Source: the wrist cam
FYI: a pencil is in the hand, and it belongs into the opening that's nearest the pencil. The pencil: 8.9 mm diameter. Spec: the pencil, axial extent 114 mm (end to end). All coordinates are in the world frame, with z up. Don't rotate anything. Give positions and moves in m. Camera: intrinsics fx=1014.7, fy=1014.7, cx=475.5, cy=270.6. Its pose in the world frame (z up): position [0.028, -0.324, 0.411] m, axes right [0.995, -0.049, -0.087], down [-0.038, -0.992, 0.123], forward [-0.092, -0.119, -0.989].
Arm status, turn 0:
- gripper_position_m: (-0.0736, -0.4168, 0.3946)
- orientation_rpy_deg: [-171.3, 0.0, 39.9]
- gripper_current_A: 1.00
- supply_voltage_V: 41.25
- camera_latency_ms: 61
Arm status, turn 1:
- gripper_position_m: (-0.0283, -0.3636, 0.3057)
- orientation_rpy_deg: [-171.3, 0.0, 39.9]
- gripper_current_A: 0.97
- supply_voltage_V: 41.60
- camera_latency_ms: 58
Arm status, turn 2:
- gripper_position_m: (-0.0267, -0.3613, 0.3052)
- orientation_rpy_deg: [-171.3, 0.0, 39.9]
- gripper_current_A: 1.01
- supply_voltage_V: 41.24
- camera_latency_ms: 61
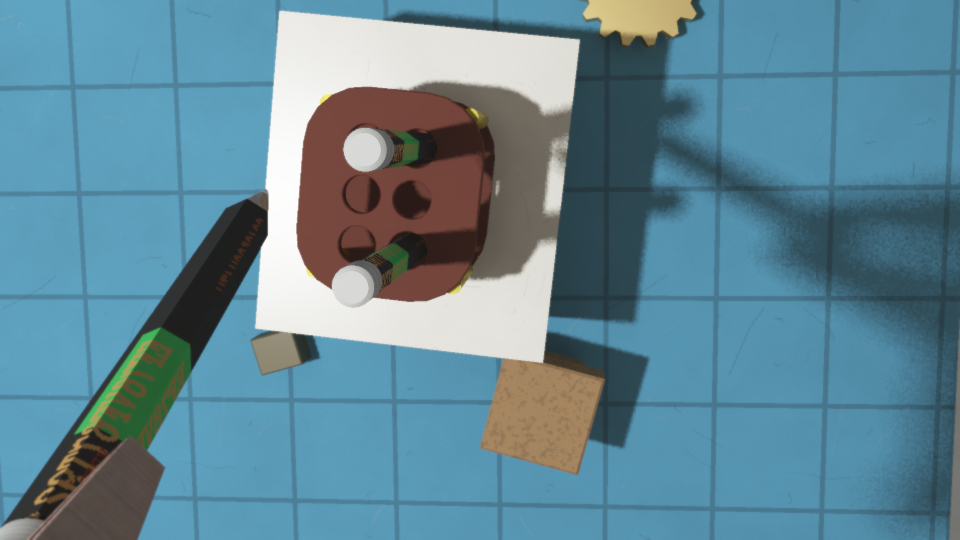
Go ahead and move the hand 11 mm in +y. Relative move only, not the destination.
(0.0000, 0.0110, 0.0000)
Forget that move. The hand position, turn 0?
(-0.0736, -0.4168, 0.3946)
